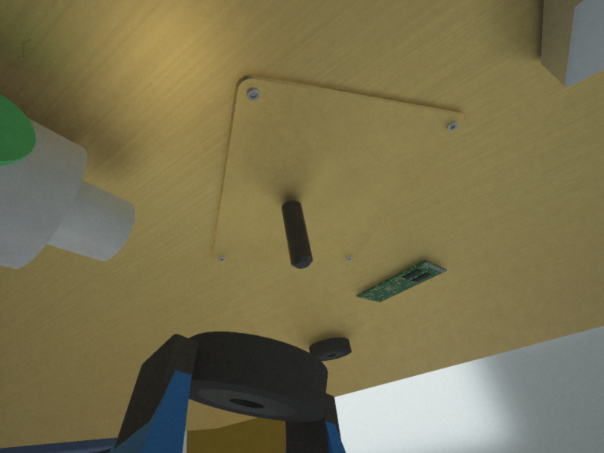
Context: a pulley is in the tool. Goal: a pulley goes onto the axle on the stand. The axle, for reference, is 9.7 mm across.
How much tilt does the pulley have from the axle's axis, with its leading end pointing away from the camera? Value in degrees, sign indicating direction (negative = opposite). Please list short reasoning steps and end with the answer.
Leading end at [256, 359]
10 mm back along its center line: [249, 390]
If it were straight, that would be at [259, 390]
The difference has a component of 0.5 px closer to the camera
At about 0.57 px/mm, that's 0.5 / 0.57 = 0.9 mm
Its rear end leans asin(0.9 / 10) = 5° that way, so its leading end points farther from the camera
Answer: 5
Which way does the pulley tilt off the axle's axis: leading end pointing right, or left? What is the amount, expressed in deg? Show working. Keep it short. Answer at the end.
Leading end at [256, 359]
10 mm back along its center line: [249, 390]
If it were straight, that would be at [259, 390]
The difference has a component of 9.7 px left
At about 3.08 px/mm, that's 9.7 / 3.08 = 3.1 mm
Its rear end leans asin(3.1 / 10) = 18° that way, so its leading end points right
Answer: 18° right
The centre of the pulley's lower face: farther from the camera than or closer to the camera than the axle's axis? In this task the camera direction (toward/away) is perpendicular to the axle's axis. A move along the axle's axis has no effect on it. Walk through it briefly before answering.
Leading end at [256, 359], axle at [302, 265]
Gap along the axis ≈ 35.4 mm
Pushed straight on, it lands at [249, 268]
Its miss has a component of 4.3 px closer to the camera
Scale that way ≈ 1.11 px/mm
Offset = 4.3 / 1.11 = 3.9 mm
Answer: closer
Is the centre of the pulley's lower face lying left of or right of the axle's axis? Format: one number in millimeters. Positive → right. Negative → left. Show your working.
Leading end at [256, 359], axle at [302, 265]
Gap along the axis ≈ 35.4 mm
Pushed straight on, it lands at [249, 268]
Its miss has a component of 53.6 px left
Scale that way ≈ 2.42 px/mm
Offset = 53.6 / 2.42 = 22.1 mm
Answer: -22.1
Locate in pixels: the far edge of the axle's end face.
[302, 268]
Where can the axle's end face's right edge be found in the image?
[310, 263]
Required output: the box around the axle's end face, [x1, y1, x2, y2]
[295, 261, 310, 268]
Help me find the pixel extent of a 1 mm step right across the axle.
2.4
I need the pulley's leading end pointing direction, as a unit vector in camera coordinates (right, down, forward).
[0.15, -0.77, 0.62]
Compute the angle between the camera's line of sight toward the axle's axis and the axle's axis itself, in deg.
63
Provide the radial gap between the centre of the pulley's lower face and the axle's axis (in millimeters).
22.5
